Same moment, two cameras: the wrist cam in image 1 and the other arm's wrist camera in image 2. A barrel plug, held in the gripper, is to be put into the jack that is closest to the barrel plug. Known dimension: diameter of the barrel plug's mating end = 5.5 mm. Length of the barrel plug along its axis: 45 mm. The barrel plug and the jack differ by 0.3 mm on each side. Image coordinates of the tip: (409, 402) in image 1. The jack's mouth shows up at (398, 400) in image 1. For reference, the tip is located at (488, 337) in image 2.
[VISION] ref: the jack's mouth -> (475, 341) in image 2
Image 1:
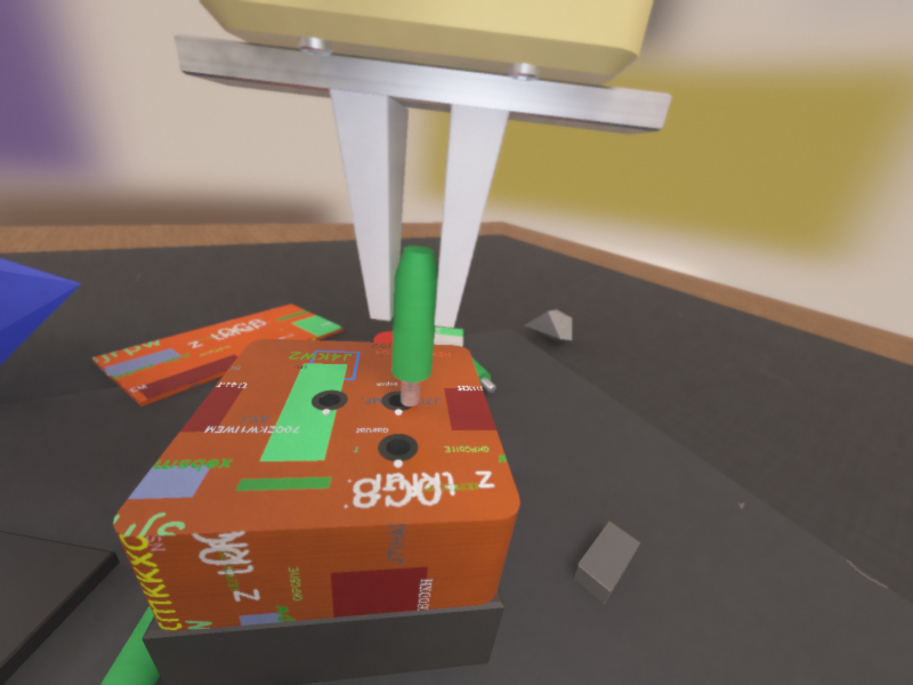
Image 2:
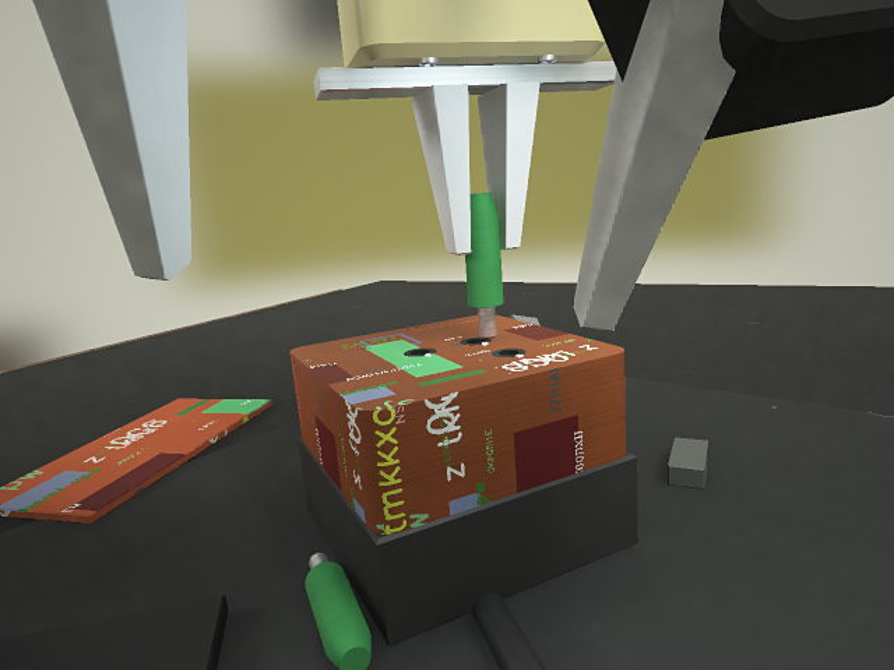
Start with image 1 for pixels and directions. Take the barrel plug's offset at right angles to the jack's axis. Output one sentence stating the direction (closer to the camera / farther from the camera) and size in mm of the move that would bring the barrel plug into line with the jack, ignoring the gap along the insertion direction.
Move it 2.4 mm farther from the camera.
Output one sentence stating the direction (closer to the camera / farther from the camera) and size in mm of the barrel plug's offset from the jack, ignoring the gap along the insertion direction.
The barrel plug is 2.4 mm closer to the camera.
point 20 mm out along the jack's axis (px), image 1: (401, 341)
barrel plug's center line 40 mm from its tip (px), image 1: (417, 271)
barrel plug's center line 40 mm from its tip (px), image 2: (480, 211)
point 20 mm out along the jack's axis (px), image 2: (471, 279)
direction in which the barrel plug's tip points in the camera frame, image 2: [0.08, 0.97, 0.23]
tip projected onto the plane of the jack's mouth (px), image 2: (488, 340)
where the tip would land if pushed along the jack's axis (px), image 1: (409, 405)
